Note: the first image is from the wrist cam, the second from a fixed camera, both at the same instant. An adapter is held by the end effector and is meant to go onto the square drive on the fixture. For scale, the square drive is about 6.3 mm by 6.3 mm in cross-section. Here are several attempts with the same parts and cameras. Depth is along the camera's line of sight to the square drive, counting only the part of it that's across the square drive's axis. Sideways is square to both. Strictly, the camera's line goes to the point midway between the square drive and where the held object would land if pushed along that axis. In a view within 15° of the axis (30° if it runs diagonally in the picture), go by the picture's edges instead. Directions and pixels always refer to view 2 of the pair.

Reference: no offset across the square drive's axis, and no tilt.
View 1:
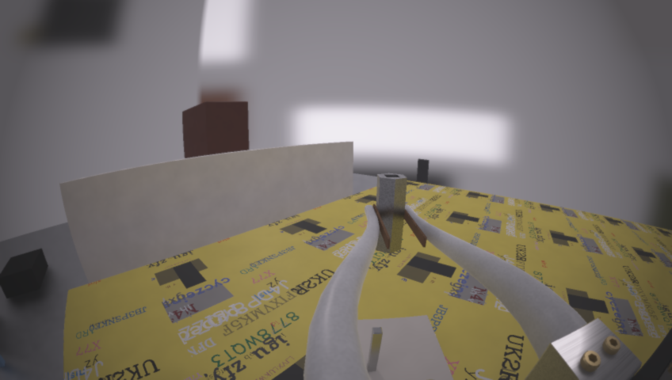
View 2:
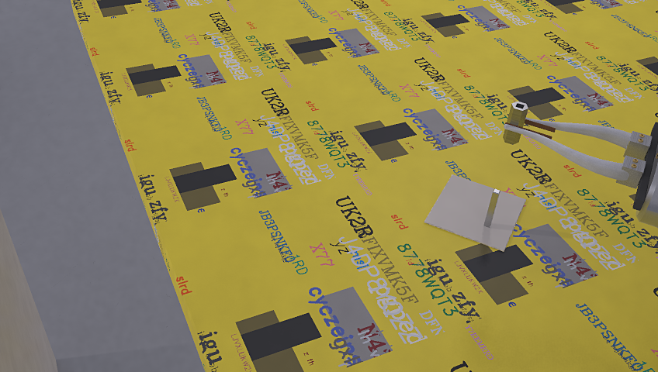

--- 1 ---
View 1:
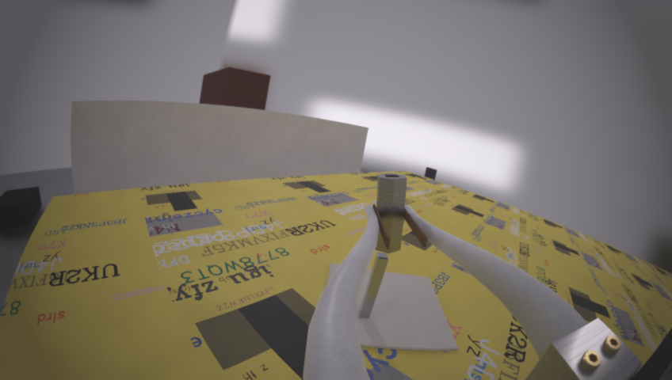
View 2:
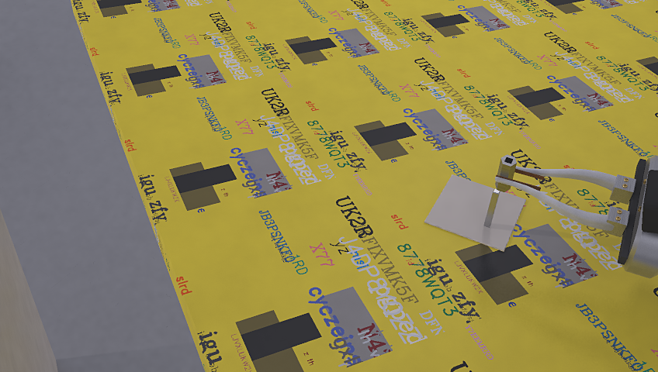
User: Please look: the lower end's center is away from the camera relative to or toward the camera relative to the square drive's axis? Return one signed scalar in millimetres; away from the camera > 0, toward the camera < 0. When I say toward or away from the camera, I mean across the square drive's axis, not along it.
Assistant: -0.5
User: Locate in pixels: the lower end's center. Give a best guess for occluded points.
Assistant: [502, 186]
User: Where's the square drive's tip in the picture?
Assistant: [496, 191]
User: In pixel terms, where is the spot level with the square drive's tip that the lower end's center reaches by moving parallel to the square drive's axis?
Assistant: [500, 192]

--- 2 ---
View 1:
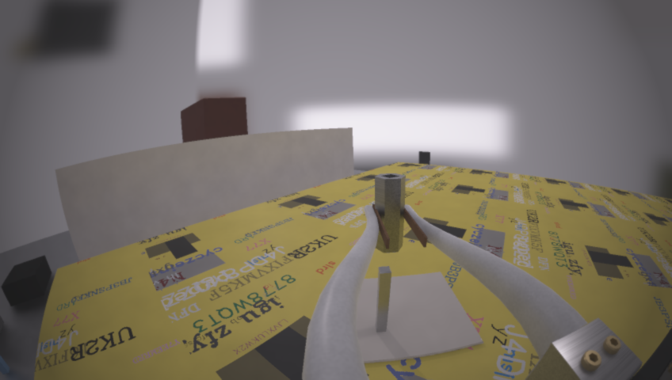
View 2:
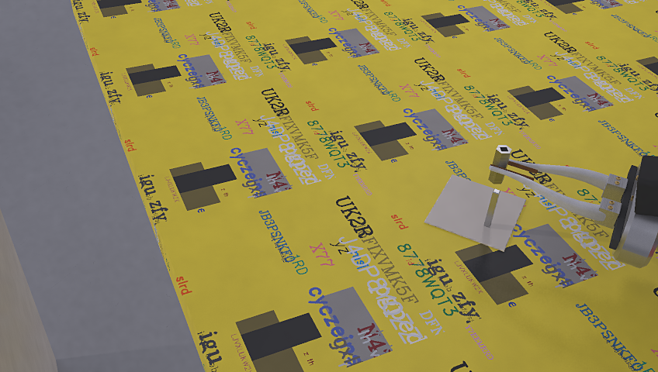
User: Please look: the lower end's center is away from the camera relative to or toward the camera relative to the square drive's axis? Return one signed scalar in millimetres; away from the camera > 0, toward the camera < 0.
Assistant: 2.6
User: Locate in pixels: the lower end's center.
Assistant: [495, 179]
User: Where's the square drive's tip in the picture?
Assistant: [496, 191]
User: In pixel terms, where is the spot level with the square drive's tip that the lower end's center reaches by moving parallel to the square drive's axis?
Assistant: [493, 188]
